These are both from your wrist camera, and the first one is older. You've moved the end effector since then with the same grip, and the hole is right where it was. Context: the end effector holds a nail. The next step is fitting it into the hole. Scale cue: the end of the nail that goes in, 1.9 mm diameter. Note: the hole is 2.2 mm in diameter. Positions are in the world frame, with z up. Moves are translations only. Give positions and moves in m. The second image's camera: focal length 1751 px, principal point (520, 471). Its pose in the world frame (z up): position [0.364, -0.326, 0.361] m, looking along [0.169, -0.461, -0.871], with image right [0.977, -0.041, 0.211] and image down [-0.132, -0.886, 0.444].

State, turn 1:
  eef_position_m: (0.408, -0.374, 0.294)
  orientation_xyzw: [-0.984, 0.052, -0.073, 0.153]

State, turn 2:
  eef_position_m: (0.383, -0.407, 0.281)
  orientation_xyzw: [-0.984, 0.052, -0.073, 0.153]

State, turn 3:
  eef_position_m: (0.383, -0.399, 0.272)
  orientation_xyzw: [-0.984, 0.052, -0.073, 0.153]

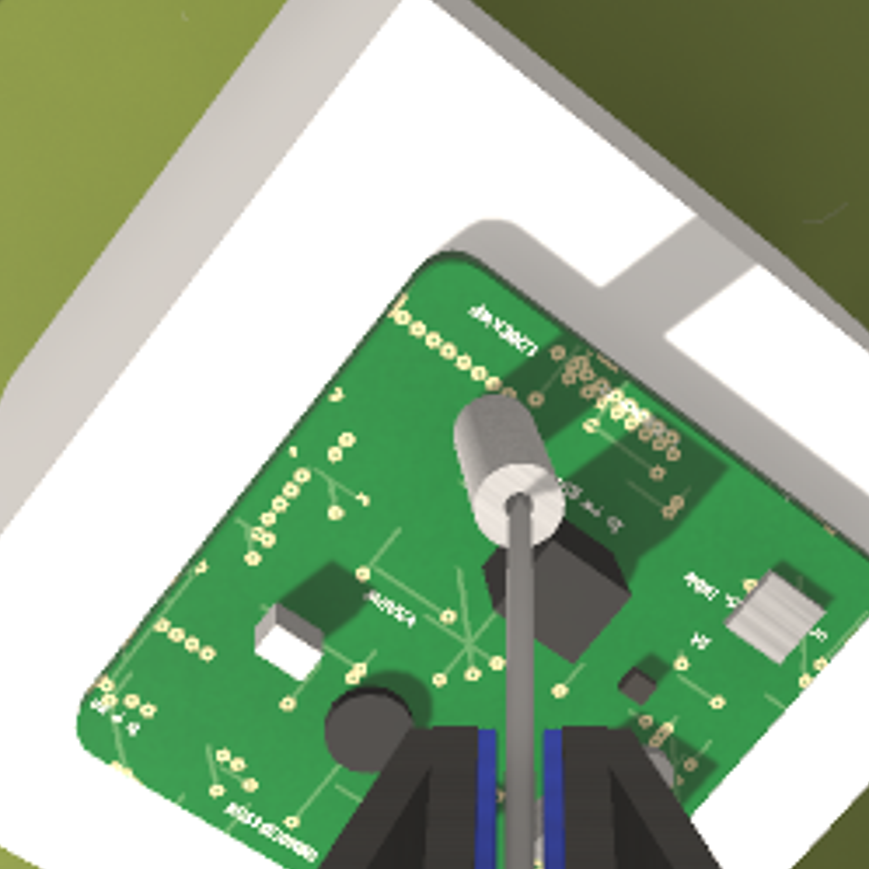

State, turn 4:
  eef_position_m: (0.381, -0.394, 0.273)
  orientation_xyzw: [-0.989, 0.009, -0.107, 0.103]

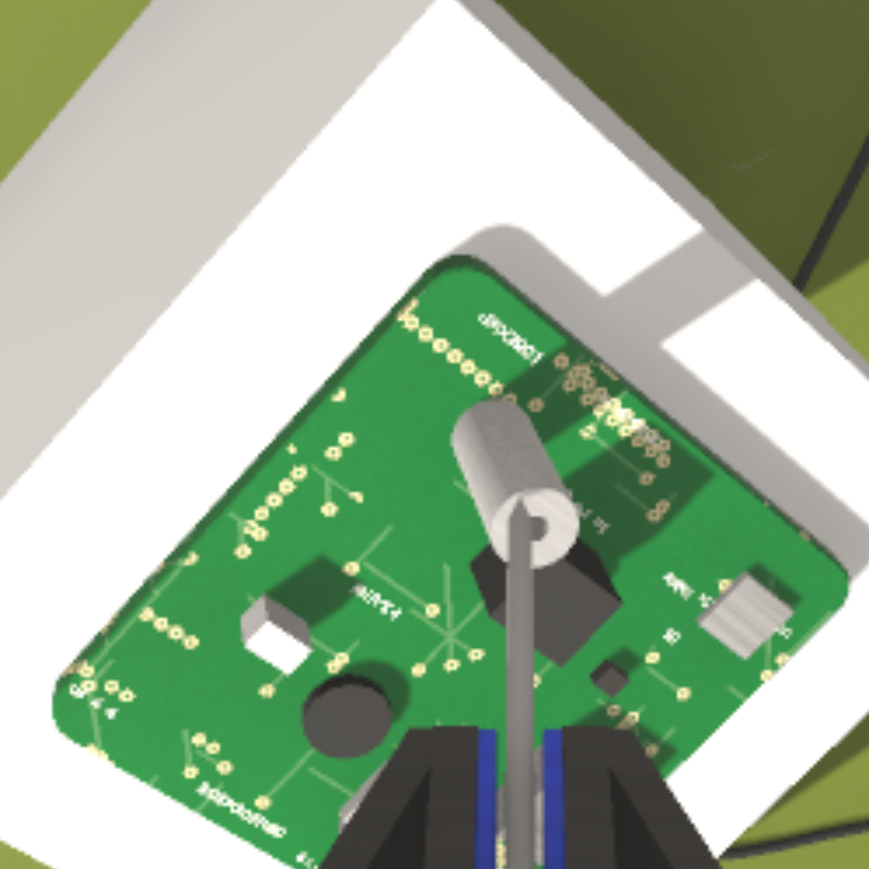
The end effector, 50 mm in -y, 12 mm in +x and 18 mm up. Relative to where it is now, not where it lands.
(0.012, -0.050, 0.018)
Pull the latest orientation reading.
[-0.989, 0.009, -0.107, 0.103]
